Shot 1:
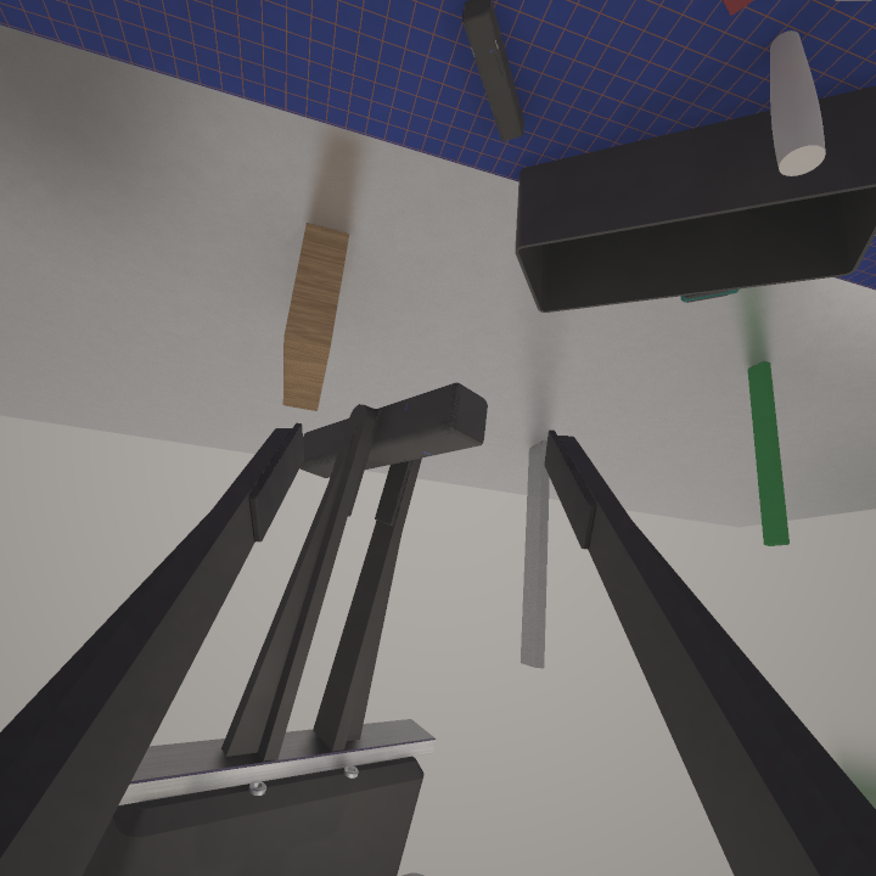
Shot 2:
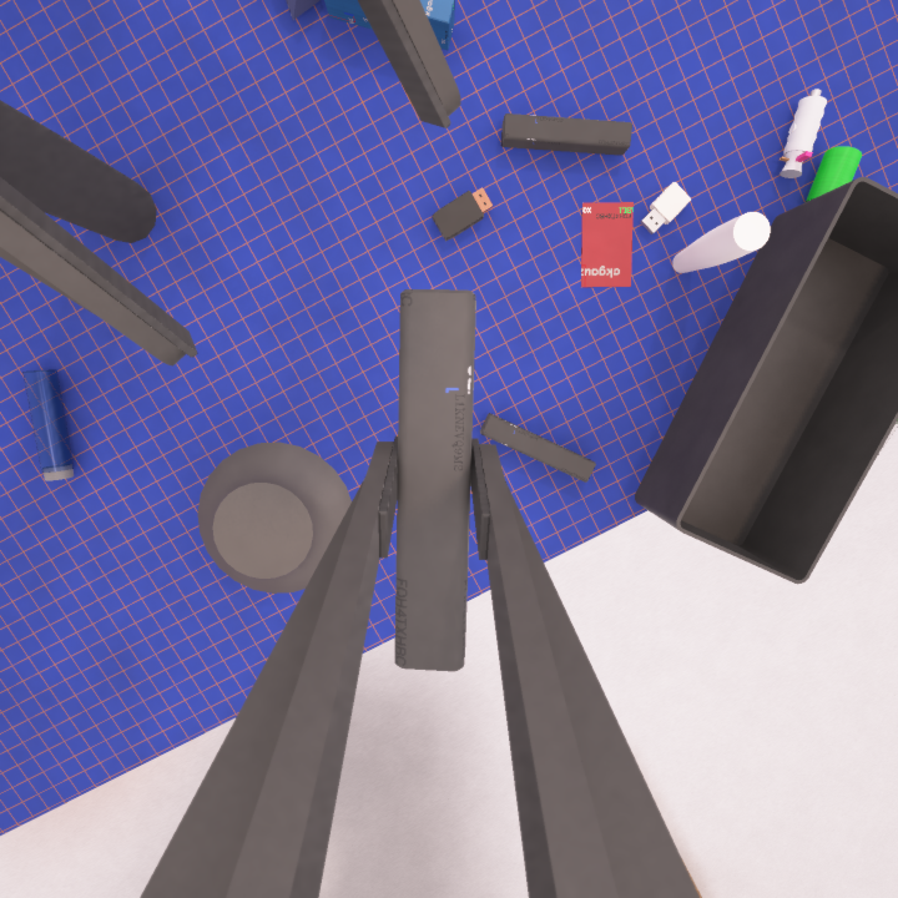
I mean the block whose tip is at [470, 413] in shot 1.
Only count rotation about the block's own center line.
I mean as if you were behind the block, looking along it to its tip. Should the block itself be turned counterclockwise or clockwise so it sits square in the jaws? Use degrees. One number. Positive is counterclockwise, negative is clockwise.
-5
